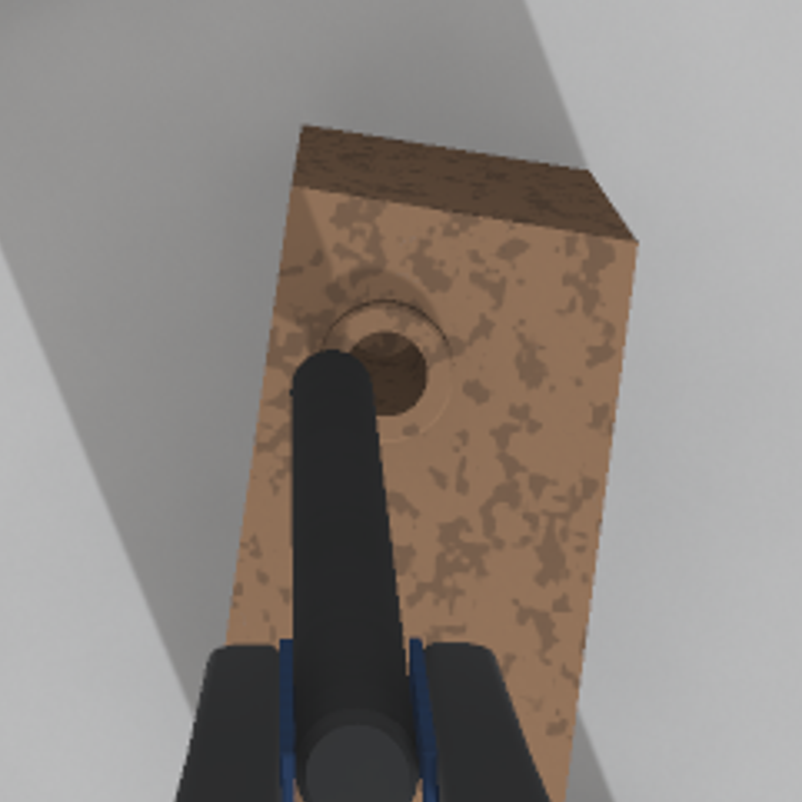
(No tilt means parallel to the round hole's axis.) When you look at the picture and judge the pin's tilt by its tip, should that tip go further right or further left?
The tip should go further right.
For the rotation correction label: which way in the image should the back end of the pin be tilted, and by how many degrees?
Left, 2°
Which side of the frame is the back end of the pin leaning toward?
Right
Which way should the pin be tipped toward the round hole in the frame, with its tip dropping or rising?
dropping
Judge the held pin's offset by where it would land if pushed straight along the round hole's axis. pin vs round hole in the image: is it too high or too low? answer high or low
low
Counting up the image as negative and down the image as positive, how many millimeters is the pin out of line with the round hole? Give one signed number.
+0.7 mm
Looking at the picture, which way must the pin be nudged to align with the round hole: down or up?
Up
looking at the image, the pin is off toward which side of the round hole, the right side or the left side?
the left side
